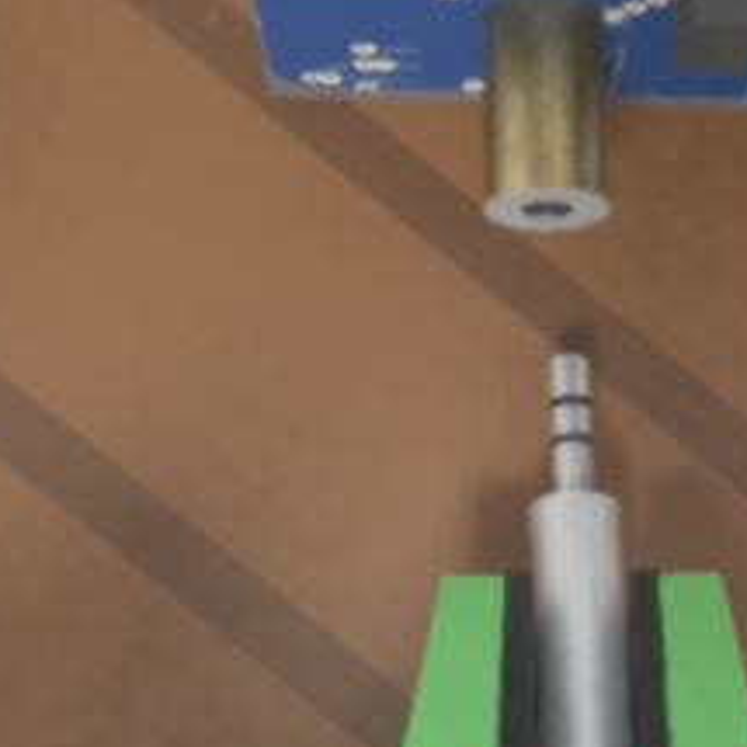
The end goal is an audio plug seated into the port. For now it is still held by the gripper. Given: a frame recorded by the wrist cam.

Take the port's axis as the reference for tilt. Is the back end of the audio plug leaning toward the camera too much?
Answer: Yes
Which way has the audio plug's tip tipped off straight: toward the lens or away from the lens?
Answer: Away from the lens, by 11°.
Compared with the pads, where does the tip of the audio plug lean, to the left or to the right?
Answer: left
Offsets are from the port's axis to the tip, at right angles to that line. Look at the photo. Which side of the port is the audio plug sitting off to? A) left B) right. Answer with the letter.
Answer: B
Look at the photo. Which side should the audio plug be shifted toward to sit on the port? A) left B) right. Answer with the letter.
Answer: A
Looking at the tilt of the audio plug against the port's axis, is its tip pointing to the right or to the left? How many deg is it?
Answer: left, 1°
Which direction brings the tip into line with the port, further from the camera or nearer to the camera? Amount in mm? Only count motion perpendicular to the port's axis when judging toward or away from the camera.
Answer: nearer, 25 mm
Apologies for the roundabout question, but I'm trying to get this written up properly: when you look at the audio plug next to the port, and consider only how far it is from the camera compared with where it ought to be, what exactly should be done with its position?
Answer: Move it closer to the camera
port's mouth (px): (546, 209)
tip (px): (568, 358)
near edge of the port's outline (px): (546, 200)
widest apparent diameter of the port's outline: 53 px
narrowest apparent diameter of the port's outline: 18 px
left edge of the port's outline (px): (520, 209)
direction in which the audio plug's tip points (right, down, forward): [-0.06, -0.95, 0.31]
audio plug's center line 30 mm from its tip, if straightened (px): (575, 701)
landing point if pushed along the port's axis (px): (567, 304)
